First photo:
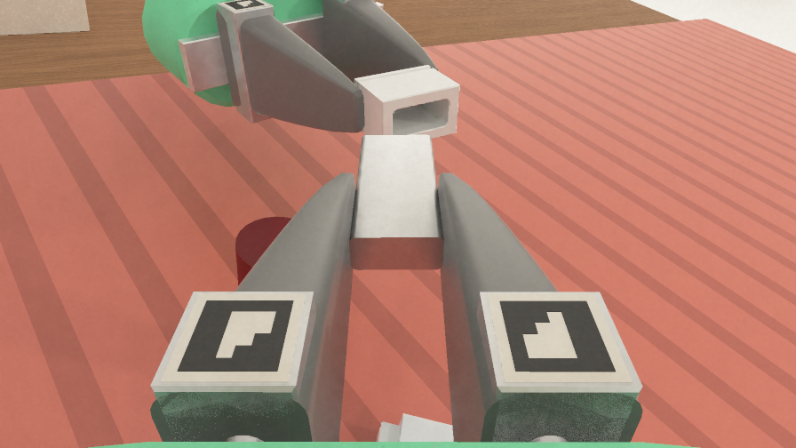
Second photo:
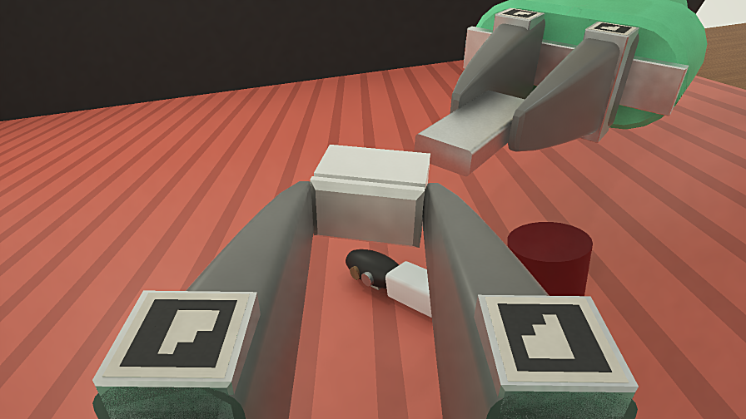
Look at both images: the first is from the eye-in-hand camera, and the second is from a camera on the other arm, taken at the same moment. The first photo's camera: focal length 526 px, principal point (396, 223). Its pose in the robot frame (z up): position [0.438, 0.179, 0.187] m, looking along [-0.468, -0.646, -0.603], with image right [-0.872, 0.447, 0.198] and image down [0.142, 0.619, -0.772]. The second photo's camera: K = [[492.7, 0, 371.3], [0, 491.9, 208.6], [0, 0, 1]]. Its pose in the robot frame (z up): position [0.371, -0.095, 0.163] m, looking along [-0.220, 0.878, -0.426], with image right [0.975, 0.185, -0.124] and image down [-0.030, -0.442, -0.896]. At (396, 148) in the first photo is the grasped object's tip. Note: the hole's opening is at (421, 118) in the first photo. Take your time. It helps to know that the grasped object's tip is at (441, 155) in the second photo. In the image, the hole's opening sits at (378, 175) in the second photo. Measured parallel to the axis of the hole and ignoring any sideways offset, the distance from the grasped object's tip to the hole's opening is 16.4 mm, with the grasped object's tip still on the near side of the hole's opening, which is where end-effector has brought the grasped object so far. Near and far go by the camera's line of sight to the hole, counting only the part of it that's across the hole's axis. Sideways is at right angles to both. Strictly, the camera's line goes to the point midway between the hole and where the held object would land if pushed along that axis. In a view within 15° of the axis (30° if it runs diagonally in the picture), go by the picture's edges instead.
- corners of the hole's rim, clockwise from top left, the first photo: (393, 110), (449, 98), (447, 125), (393, 138)
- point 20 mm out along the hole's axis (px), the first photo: (453, 142)
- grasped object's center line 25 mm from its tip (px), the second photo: (477, 129)
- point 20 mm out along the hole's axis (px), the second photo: (388, 147)
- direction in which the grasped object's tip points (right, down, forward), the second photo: [-0.61, 0.44, -0.66]
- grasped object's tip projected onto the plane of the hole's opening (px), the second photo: (438, 179)
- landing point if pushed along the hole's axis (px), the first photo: (373, 127)
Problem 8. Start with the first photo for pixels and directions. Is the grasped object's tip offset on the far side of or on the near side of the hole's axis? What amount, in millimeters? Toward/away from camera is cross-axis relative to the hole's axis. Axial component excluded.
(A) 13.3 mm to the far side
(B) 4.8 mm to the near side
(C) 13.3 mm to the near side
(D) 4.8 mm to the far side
C
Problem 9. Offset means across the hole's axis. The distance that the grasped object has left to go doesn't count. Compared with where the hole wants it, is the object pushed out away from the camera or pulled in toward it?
Pulled in
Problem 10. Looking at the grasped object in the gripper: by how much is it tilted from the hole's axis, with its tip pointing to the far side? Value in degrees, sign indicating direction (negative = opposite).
21
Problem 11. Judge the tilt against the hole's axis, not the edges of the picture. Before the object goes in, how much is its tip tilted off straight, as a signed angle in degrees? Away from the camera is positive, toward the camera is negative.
+21°
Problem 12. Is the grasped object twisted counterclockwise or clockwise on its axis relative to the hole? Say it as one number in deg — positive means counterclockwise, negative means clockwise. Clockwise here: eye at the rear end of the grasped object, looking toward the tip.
0
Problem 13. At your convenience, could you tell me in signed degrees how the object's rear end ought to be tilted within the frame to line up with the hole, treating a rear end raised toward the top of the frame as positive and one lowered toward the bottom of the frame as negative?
+19°
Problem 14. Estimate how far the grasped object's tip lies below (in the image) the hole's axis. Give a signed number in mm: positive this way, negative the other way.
12.7
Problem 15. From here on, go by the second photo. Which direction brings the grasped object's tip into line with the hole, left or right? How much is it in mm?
left, 18.1 mm
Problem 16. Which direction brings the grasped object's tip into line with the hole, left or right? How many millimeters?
left, 18.1 mm
